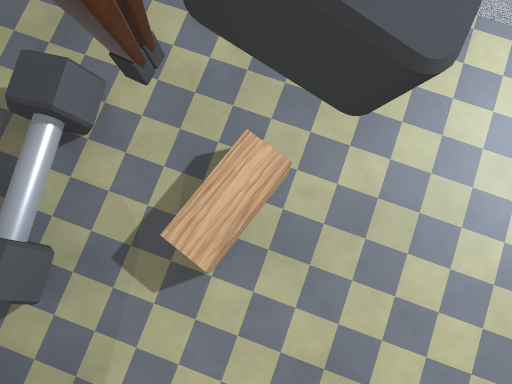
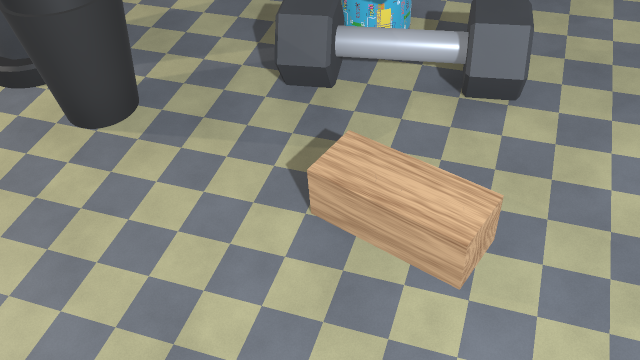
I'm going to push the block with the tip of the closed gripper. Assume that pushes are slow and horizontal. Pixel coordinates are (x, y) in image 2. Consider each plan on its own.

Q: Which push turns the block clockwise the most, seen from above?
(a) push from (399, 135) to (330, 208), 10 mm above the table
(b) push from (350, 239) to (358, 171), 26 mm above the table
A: (b)

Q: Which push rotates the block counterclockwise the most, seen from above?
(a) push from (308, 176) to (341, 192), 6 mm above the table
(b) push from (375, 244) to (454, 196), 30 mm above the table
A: (b)

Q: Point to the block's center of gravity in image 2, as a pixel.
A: (400, 204)

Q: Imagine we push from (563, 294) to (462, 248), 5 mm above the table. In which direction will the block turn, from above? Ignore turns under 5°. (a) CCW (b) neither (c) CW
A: b

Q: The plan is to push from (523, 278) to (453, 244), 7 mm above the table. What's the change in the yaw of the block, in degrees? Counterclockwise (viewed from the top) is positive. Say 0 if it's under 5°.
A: 0

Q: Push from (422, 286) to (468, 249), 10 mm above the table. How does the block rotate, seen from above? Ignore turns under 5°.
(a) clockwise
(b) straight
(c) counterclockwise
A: c
